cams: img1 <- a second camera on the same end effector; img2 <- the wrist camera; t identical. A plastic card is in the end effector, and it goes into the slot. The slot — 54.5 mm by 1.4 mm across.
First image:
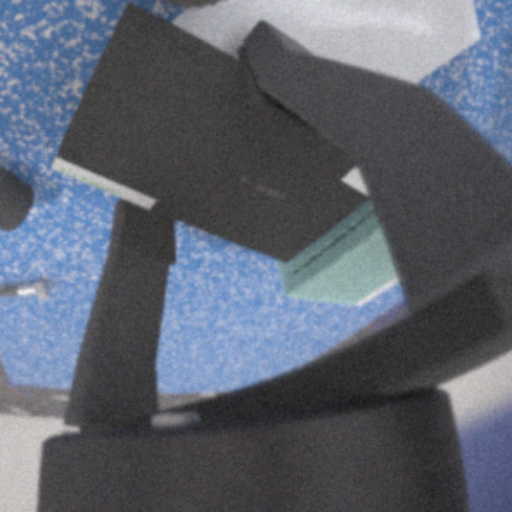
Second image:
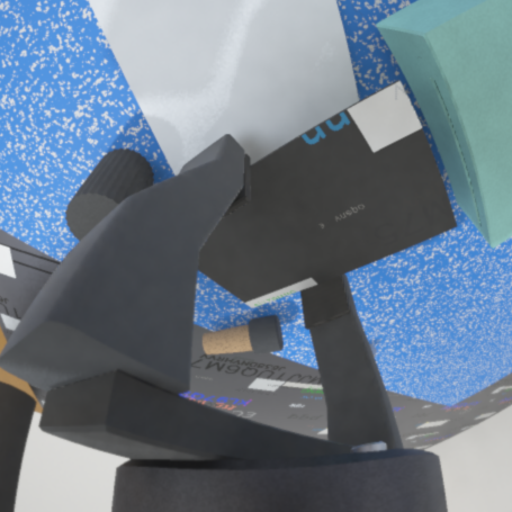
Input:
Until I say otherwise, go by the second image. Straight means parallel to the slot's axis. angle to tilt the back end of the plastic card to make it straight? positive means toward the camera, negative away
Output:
+6.4°
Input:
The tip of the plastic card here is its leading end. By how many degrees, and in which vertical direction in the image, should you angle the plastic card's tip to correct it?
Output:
6.0° up
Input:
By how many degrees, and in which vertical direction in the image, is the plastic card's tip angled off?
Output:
6.0° down
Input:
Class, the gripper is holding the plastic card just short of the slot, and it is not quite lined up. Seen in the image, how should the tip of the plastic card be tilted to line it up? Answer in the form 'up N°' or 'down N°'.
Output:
up 6.0°
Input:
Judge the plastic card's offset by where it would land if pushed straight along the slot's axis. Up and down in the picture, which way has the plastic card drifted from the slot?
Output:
Up
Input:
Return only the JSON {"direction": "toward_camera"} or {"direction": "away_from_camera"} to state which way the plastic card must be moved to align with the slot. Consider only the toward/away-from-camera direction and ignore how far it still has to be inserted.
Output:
{"direction": "away_from_camera"}
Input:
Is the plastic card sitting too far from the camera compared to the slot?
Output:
No
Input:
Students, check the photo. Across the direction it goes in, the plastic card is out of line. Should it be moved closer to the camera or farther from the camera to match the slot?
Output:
Farther
